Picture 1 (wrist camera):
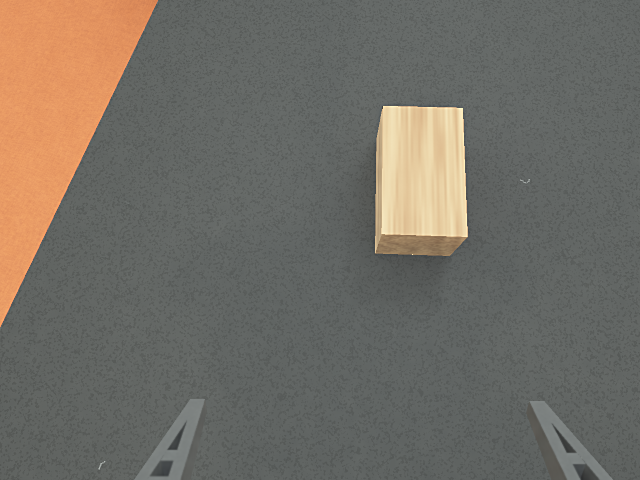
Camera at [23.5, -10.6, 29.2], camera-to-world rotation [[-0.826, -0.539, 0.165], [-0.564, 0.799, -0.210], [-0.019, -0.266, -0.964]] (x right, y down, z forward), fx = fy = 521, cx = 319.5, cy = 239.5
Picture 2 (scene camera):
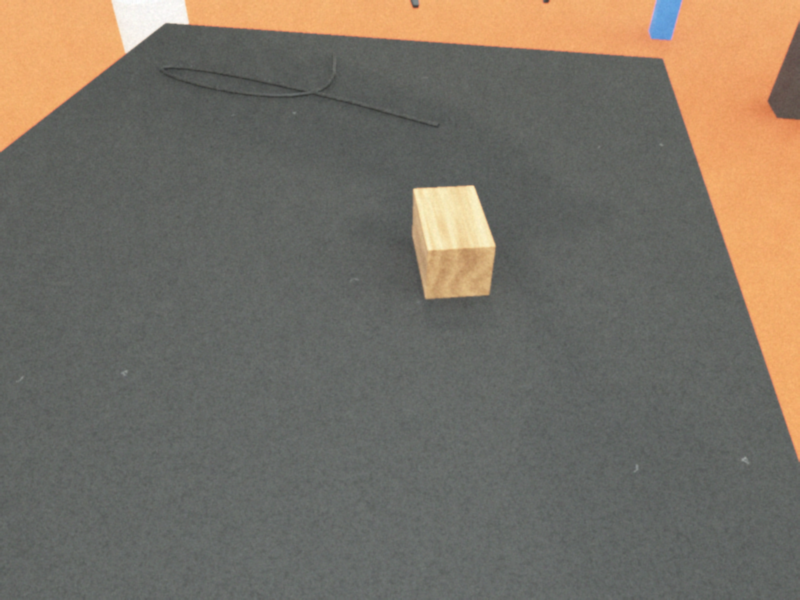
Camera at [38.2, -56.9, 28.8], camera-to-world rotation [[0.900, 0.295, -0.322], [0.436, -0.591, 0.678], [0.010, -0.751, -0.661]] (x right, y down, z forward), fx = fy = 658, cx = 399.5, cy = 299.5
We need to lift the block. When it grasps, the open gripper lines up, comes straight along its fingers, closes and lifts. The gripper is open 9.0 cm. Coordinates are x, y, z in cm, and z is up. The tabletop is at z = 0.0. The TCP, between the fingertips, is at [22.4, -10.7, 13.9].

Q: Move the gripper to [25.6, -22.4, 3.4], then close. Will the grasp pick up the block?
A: Yes.

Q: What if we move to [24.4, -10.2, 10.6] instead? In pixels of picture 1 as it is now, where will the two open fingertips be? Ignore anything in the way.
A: [173, 380] and [434, 382]

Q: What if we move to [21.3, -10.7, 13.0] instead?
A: [240, 424] and [548, 426]

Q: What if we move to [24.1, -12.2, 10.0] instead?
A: [217, 336] and [465, 337]

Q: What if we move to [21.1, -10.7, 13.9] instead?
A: [241, 431] and [567, 433]

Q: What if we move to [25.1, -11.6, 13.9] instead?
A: [151, 325] and [459, 326]

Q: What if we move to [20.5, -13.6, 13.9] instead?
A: [318, 355] and [634, 357]
